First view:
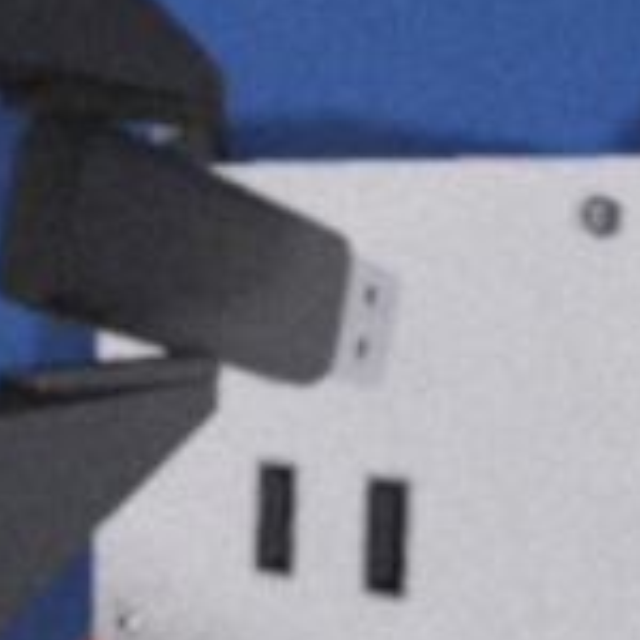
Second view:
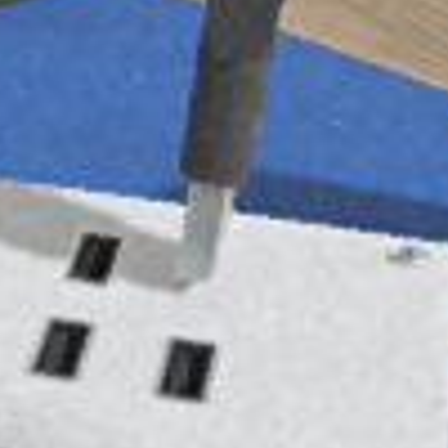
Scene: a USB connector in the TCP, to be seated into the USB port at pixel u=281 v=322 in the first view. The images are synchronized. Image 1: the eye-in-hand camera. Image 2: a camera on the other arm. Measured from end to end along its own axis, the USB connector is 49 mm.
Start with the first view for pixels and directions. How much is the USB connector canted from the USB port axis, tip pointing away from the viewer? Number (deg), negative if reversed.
2

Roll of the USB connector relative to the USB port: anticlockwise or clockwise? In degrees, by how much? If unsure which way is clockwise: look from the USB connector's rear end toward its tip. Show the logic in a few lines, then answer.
Across its tip, its midline runs from (365,388) to (384,273)
Matched to the USB port, that would run from (366,389) to (383,273)
So it's rolled about 2° clockwise
Final answer: Clockwise, 2°

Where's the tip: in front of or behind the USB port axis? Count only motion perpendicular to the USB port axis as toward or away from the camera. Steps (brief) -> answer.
The first view: tip at (375,330), USB port at (281,322)
The second view: tip at (199,266), USB port at (95,258)
Let g be the gap along the axis, d the offset away from the first view's camera, and s the offset downward in the first view
s ≈ 1.3 mm
In the first view it looks -9.4 mm out along the axis: 0.58 g + 0.81 d - 0.01 s = -9.4
In the second view it looks 0.3 mm out along the axis: 0.87 g + 0.02 d - 0.49 s = 0.3
Solving: g = 1.4 mm, d = -12.6 mm
Final answer: In front

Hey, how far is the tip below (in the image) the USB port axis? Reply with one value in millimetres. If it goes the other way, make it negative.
1.3

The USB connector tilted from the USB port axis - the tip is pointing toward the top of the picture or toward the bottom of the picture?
Down

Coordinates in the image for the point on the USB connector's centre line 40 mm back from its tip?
(119,234)

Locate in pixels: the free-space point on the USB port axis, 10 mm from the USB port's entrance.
(224,323)

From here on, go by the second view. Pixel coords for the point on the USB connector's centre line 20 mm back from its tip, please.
(226,105)

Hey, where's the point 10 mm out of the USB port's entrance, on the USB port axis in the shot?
(102,186)

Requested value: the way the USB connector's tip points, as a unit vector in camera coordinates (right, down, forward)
[-0.08, 0.93, 0.35]

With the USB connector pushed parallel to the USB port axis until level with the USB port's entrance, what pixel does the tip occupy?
(198,275)

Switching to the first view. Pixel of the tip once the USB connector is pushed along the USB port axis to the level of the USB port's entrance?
(381,330)

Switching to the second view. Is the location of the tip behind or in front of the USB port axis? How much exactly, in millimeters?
In front, 1.4 mm

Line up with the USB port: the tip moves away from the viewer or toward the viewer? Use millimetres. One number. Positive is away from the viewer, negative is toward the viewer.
1.4
